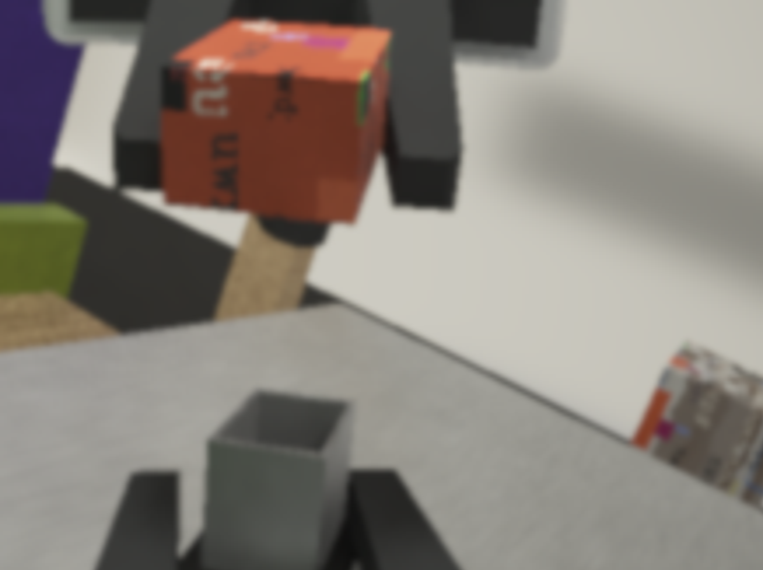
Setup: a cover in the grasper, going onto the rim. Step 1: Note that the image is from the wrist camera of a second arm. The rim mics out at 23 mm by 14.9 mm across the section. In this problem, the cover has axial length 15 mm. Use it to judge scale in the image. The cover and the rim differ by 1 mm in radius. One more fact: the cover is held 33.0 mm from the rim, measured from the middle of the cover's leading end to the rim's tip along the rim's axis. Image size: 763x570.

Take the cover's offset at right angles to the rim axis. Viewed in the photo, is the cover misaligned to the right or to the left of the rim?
Left
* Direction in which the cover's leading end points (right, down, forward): [0.01, 0.91, 0.42]
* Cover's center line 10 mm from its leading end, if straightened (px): [289, 85]

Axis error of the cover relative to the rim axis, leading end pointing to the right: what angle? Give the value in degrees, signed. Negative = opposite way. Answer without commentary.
1
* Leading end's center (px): [285, 172]
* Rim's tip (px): [287, 419]
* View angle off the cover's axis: 71 deg
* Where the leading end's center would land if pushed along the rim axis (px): [268, 441]
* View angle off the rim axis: 71 deg

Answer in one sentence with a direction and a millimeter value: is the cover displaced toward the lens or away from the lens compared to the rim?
It is displaced 9 mm toward the lens.

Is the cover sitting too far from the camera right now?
No

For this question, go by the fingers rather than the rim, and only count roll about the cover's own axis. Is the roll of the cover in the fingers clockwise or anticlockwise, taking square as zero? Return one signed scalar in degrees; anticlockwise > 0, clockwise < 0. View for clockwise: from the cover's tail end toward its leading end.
-9

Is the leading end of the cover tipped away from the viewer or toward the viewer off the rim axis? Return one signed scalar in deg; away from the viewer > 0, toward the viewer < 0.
16
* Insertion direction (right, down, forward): [-0.04, 0.99, 0.16]
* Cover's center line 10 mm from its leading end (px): [287, 88]
